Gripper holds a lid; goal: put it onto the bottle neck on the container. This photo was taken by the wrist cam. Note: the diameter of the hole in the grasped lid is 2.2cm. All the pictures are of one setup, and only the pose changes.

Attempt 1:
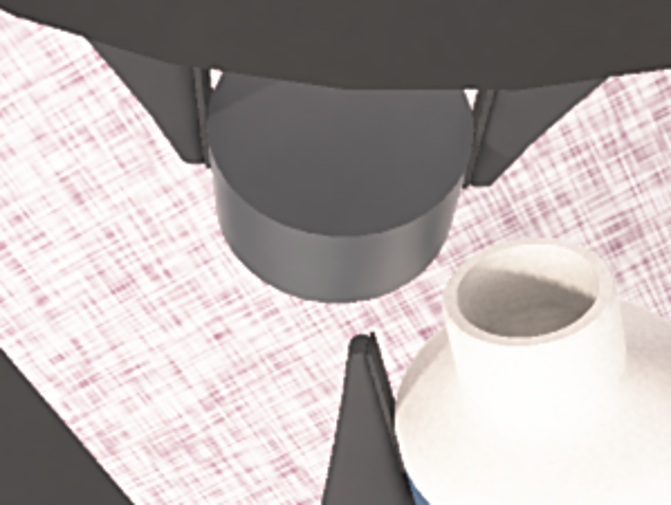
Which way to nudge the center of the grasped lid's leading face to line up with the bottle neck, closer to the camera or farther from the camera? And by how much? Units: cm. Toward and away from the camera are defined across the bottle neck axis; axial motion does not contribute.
closer, 0.15 cm
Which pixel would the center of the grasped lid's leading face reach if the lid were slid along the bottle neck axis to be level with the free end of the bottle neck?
(370, 315)
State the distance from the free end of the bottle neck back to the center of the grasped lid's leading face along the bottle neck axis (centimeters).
1.75 cm

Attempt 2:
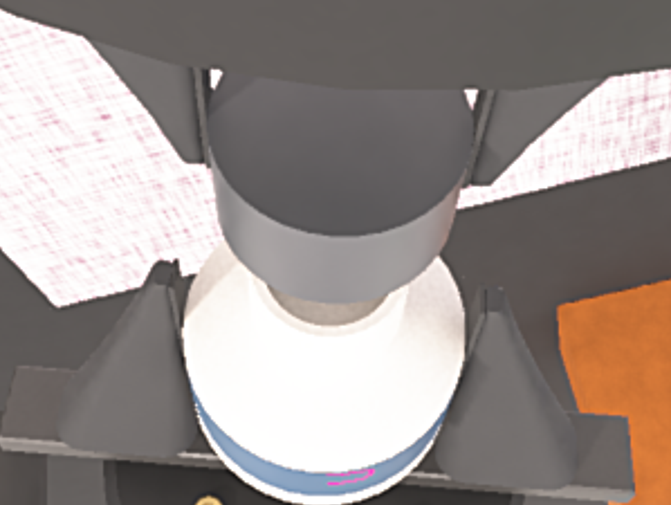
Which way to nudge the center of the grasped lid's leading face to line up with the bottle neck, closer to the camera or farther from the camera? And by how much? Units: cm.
0.00 cm
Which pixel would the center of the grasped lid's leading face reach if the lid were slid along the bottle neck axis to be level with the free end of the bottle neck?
(329, 264)
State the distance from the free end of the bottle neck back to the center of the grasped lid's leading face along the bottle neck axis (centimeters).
1.67 cm

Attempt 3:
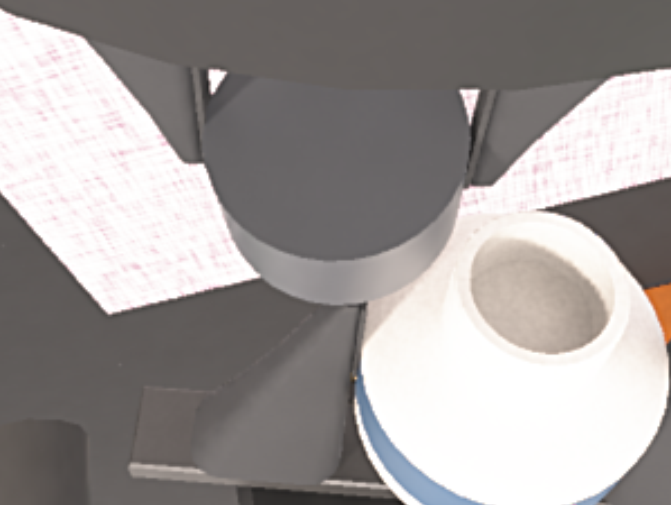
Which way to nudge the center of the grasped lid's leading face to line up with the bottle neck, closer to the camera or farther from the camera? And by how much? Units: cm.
closer, 0.08 cm
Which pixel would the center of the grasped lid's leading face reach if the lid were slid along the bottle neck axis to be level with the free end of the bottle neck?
(337, 224)
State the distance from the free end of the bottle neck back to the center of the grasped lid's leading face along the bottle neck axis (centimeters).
0.78 cm

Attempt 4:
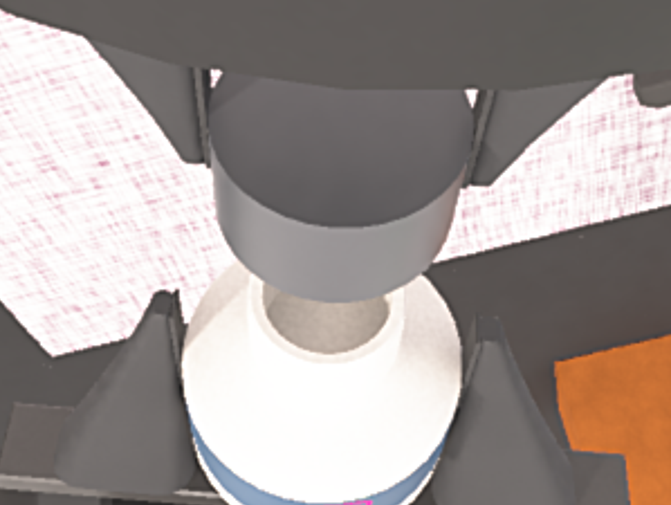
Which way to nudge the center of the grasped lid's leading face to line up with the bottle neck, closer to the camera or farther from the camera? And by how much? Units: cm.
closer, 0.07 cm
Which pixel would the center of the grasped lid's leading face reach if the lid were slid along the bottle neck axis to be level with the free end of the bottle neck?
(327, 288)
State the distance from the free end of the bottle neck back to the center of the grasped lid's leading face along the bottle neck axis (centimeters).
2.06 cm

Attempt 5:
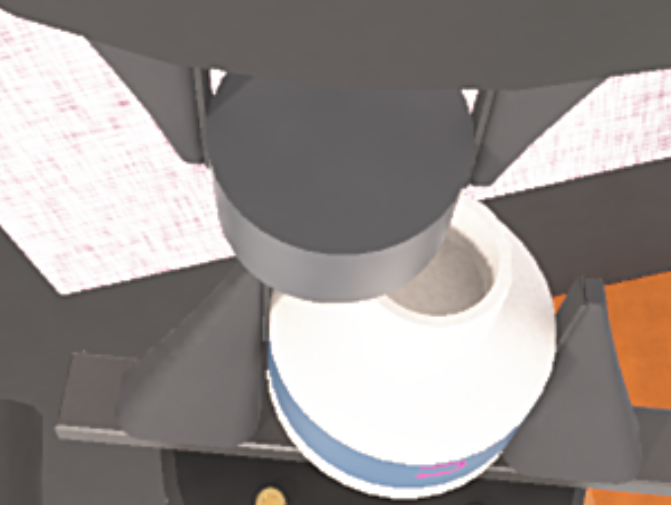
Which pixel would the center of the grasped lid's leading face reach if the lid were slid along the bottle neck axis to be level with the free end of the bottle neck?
(326, 246)
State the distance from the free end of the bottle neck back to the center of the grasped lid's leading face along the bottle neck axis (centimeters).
1.30 cm

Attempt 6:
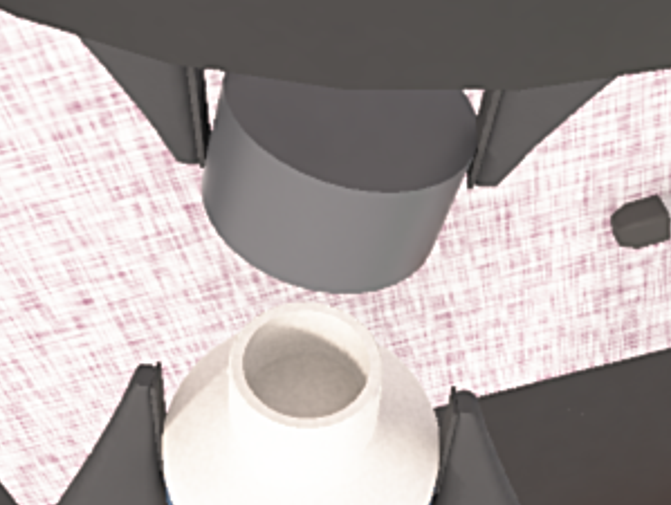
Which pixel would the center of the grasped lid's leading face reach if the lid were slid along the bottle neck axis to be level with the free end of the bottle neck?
(309, 362)
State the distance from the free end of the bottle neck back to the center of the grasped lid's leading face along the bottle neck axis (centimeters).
3.00 cm

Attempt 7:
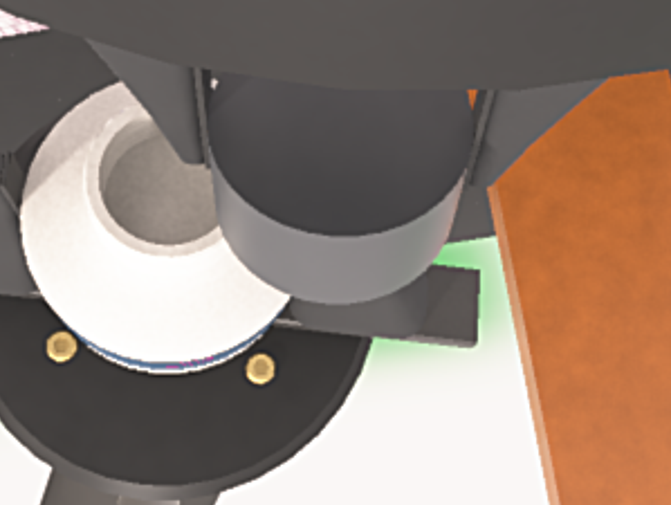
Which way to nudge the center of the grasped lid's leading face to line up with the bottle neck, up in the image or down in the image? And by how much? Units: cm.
up, 0.38 cm
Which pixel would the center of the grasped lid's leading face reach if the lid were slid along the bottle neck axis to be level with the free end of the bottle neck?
(325, 211)
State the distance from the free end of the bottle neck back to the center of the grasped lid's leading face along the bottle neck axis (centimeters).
0.79 cm

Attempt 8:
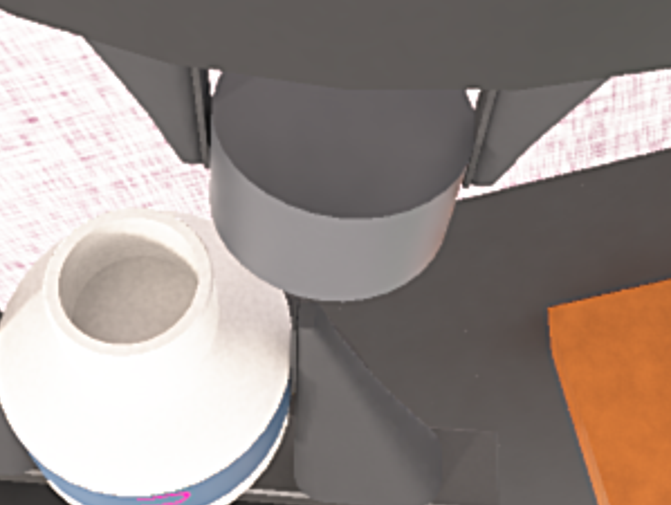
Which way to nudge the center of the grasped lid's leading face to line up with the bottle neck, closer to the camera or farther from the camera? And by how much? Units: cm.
closer, 0.05 cm
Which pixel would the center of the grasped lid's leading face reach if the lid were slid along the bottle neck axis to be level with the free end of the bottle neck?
(325, 253)
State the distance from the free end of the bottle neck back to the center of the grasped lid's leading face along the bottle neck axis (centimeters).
1.29 cm
